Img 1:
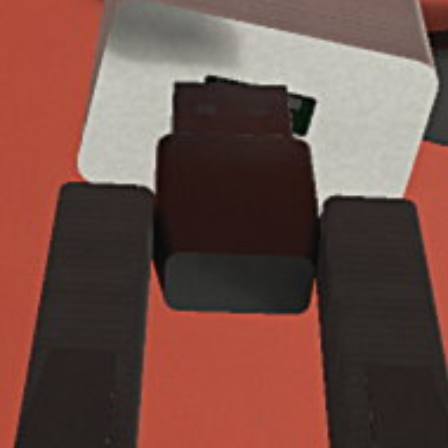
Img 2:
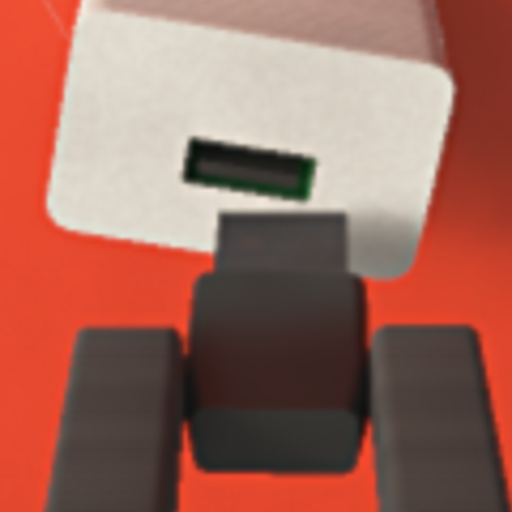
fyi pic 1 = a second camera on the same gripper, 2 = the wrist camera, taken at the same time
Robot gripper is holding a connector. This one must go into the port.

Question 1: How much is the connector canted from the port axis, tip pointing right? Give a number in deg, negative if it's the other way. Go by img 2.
1.5

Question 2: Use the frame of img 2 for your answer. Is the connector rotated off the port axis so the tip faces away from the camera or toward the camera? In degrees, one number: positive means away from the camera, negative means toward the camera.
-0.4

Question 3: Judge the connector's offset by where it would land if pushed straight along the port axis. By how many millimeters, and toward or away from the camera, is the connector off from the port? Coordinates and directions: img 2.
3.5 mm away from the camera.

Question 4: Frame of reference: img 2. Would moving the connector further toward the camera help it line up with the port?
Yes

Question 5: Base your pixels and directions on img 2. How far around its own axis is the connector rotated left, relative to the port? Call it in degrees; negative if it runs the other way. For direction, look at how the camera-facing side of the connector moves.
10.6
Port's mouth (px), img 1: (256, 106)
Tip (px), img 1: (229, 100)
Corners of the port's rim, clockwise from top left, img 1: (205, 73), (318, 98), (306, 138), (194, 113)
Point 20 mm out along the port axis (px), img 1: (259, 213)
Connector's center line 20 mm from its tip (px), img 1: (234, 211)
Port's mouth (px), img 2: (249, 170)
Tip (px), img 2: (282, 231)
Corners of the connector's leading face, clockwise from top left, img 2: (218, 209), (347, 210), (346, 253), (218, 251)
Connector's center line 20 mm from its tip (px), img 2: (278, 358)
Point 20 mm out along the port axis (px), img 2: (246, 285)
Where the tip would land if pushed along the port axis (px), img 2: (282, 202)
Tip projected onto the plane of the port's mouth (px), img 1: (229, 75)
